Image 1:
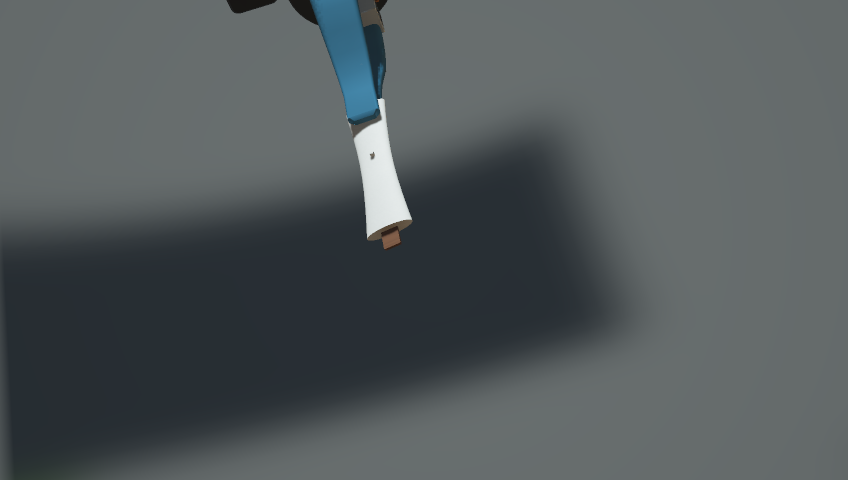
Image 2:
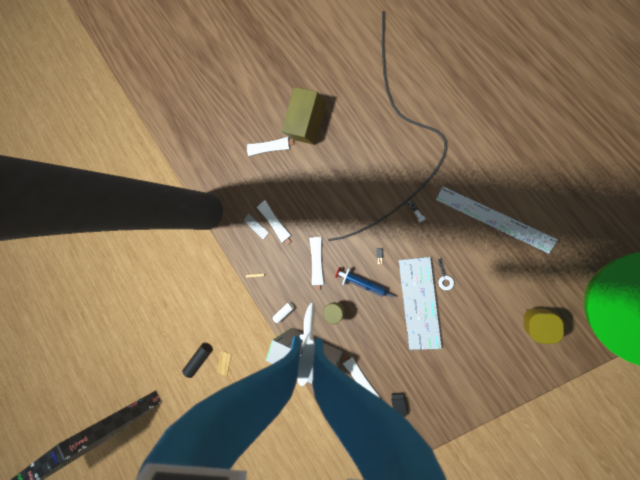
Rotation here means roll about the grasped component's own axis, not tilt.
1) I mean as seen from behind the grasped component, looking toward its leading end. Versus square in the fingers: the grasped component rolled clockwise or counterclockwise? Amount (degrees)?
Clockwise, 7.8°

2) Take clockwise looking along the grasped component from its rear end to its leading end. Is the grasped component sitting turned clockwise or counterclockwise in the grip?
Clockwise

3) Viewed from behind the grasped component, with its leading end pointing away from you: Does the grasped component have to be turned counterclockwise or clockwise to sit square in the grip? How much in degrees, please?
Counterclockwise, 7.8°

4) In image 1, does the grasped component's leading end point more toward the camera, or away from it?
Toward
